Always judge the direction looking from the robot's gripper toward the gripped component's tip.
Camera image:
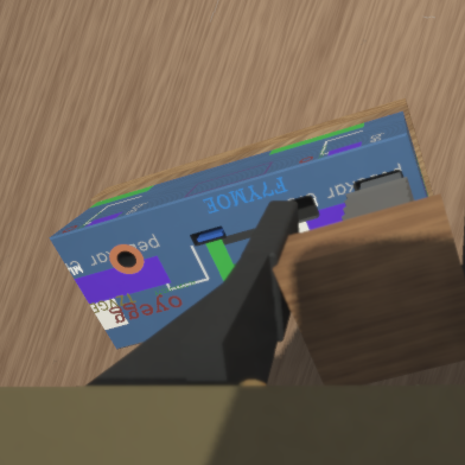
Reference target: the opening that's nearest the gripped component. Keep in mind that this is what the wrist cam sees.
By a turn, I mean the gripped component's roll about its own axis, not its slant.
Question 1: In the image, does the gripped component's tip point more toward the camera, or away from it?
away
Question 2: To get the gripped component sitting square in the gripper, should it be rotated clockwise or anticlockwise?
clockwise
